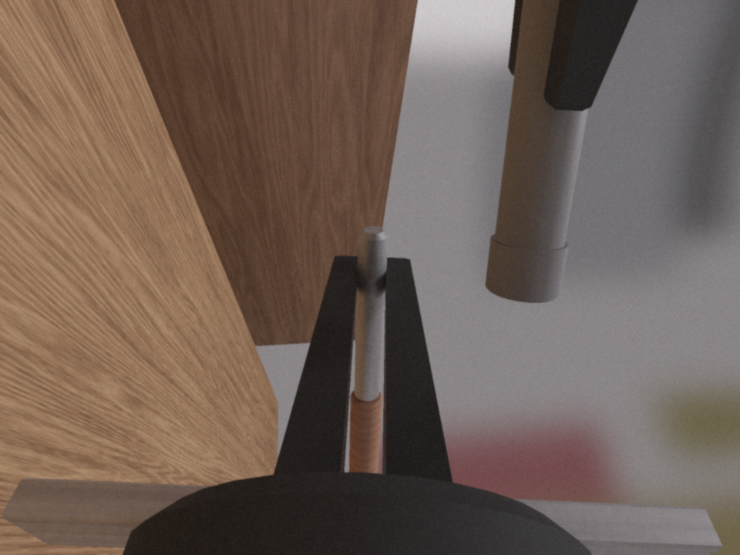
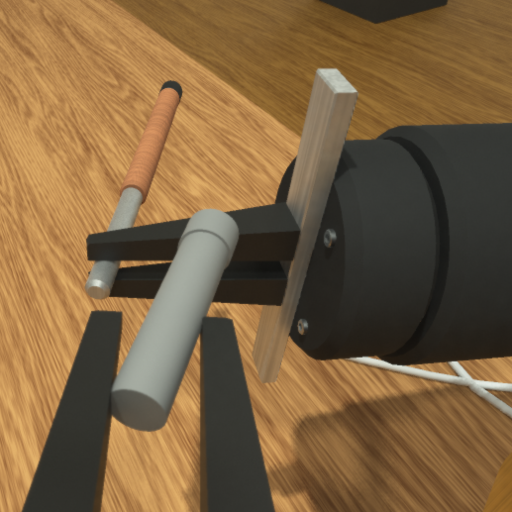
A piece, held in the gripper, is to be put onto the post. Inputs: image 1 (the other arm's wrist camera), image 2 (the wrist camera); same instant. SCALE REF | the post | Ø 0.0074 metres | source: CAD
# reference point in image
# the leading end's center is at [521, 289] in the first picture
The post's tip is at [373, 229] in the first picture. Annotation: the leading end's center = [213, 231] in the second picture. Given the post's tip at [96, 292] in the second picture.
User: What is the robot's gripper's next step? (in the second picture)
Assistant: Tilt the piece's rear end 8° right and 2° to the near side, pivoting on its leading end. Move the piece 25.0 mm left and 32.5 mm to the far side. Then guide it straight on.
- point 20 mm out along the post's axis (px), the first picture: [377, 145]
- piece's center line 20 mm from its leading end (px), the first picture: [538, 176]
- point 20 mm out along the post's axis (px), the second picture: [77, 342]
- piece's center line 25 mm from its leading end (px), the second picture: [185, 295]
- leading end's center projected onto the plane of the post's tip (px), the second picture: [214, 226]
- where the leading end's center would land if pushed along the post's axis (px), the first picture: [519, 298]
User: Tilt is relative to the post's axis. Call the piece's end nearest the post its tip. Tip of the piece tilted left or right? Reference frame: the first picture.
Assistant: Right
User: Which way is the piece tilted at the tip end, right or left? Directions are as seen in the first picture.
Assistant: Right
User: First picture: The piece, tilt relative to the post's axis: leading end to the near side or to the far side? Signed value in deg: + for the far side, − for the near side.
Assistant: -8
